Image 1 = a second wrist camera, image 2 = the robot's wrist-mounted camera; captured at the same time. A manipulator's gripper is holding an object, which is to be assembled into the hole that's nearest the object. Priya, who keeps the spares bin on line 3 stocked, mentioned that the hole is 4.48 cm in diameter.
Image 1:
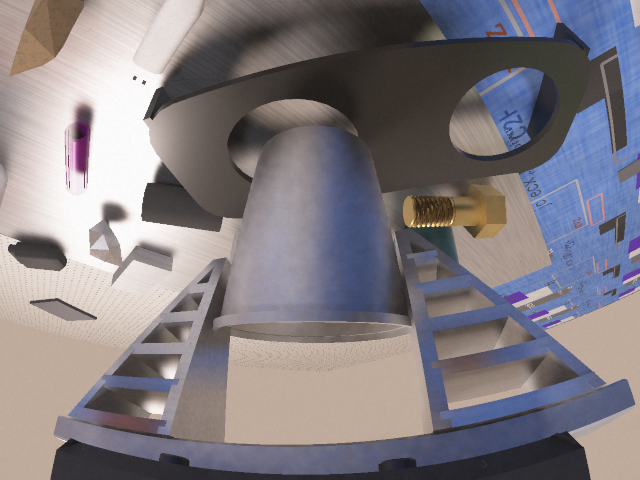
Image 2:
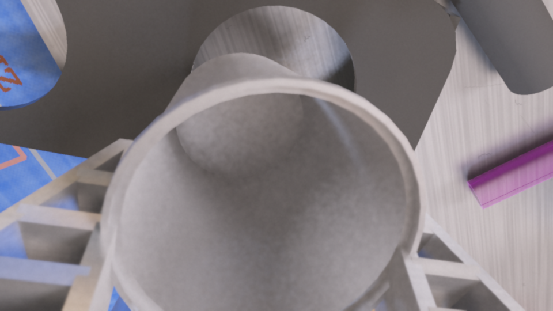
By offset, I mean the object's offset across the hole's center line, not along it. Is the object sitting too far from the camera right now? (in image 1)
No
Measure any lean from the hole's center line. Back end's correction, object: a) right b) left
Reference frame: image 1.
a
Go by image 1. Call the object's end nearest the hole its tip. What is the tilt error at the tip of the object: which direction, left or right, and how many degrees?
Right, 4°
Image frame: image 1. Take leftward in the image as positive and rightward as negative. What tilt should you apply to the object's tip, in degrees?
4°
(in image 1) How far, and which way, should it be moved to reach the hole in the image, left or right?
6.8 mm left
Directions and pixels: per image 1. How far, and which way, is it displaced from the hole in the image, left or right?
6.8 mm right
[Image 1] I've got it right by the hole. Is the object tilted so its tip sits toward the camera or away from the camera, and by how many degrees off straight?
Tip toward the camera, 7°
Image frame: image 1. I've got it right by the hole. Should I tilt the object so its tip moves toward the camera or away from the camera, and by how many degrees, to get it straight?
Tip away from the camera, 7°
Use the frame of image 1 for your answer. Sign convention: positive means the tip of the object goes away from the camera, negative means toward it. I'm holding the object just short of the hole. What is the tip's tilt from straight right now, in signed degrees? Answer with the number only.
-7
